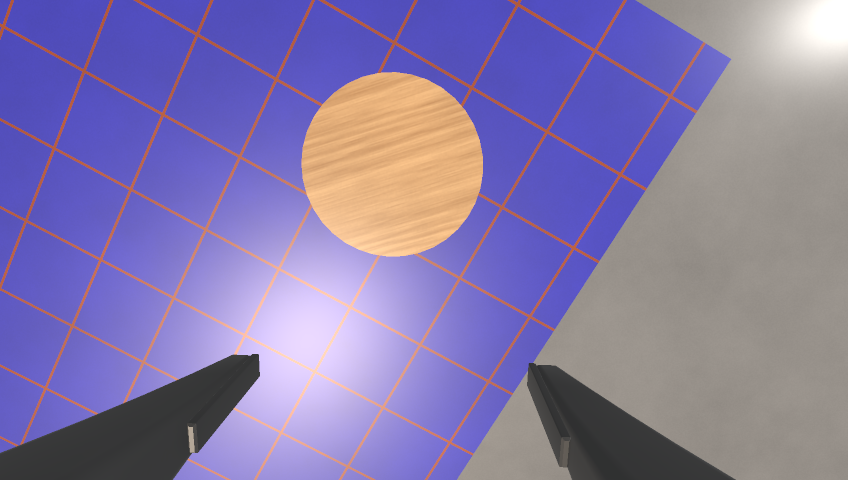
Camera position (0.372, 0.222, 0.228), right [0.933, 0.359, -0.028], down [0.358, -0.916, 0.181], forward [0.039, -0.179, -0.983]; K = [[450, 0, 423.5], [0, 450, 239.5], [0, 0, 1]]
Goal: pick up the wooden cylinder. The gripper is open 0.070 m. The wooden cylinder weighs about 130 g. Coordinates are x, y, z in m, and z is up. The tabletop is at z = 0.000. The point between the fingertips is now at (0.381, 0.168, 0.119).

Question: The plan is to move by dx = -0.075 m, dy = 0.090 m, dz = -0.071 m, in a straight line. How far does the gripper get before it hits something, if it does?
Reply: About 0.081 m

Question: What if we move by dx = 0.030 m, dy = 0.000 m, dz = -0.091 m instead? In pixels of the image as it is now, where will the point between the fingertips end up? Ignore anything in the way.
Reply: (473, 300)

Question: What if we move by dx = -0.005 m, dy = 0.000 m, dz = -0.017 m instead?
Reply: (383, 337)

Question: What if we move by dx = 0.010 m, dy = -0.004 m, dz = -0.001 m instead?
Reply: (424, 394)

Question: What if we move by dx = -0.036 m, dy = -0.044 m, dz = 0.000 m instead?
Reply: (214, 460)

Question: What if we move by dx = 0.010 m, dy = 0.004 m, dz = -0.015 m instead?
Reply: (435, 347)

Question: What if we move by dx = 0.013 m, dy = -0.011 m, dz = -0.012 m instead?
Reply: (425, 396)

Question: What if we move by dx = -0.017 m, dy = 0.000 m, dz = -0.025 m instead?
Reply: (350, 314)
